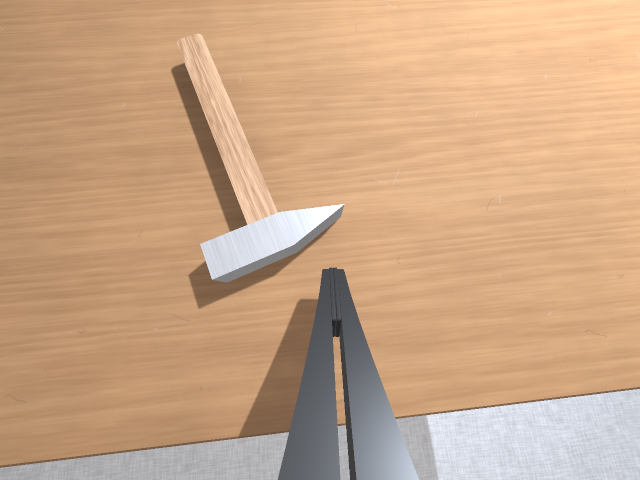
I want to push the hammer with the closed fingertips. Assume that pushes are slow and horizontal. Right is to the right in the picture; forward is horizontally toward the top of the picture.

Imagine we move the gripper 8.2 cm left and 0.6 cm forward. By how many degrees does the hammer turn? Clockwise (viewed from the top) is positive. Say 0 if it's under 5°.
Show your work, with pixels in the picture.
The push goes from (332, 276) to (202, 265).
In the picture, it goes mostly left.
The center of mass is at (262, 227). Projected to the push's height, it's at (260, 223).
The push's line passes below the center of mass.
Pushing left, below the center of mass, turns it clockwise.
Answer: 15

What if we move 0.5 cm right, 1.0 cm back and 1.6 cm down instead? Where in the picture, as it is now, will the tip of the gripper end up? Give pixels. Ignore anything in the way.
(338, 292)
